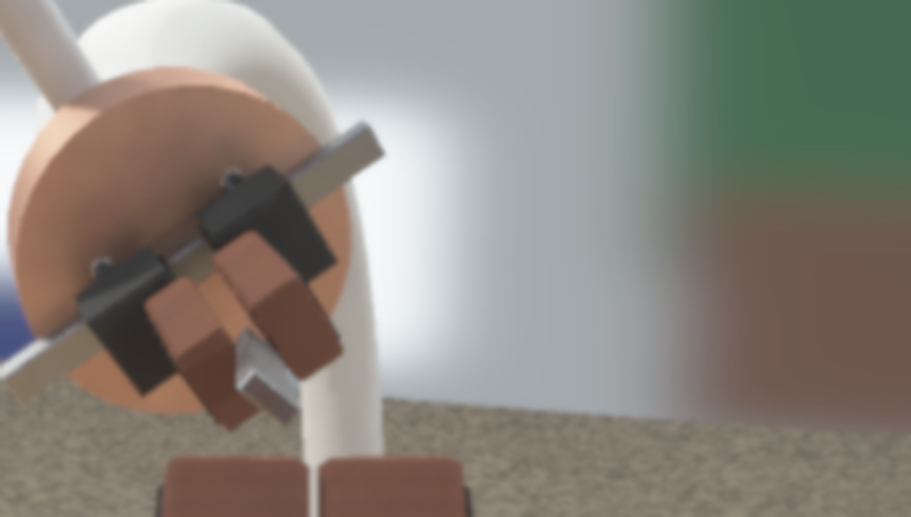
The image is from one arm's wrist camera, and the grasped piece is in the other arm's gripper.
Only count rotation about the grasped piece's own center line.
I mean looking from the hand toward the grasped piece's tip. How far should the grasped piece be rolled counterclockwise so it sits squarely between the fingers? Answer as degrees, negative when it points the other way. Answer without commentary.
16
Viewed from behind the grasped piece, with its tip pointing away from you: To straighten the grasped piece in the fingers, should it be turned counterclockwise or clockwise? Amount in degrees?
16° counterclockwise
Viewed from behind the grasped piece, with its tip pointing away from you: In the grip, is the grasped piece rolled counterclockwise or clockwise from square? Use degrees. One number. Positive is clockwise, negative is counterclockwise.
16
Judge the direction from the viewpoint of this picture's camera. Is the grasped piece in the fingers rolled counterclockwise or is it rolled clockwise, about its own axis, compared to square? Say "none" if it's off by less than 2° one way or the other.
counterclockwise
